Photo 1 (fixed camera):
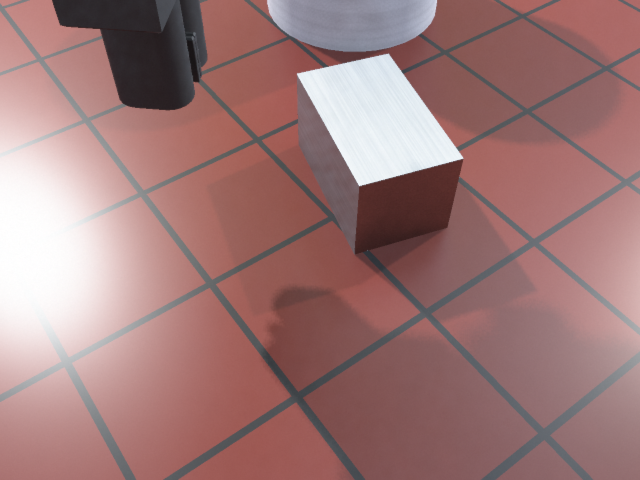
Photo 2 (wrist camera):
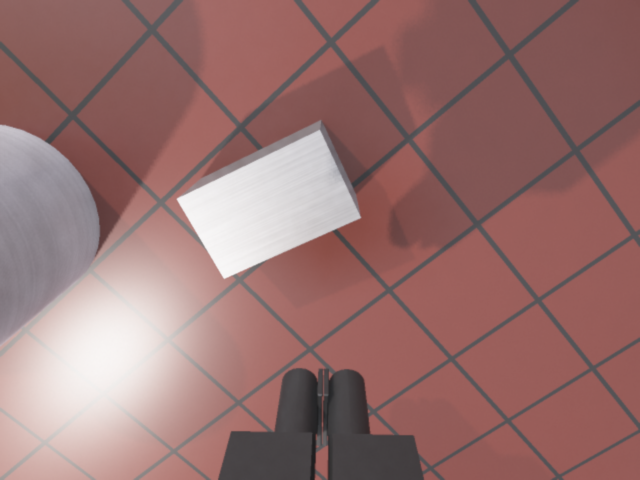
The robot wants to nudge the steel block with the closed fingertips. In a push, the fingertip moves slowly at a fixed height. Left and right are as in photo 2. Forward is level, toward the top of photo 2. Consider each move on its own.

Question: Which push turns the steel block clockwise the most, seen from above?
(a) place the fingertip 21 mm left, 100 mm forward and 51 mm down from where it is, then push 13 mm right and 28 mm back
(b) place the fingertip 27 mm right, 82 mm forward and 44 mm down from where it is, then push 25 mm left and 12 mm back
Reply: (a)

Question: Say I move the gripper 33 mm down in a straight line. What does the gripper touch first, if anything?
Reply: Nothing

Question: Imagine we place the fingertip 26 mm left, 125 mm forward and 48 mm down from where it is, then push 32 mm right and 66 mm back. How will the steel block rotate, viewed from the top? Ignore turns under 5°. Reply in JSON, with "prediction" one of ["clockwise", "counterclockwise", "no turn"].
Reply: {"prediction": "clockwise"}

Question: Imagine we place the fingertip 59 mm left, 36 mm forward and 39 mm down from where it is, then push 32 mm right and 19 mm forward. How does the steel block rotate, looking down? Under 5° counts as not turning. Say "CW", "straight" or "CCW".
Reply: straight

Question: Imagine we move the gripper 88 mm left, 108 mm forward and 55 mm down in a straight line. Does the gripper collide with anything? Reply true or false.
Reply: true
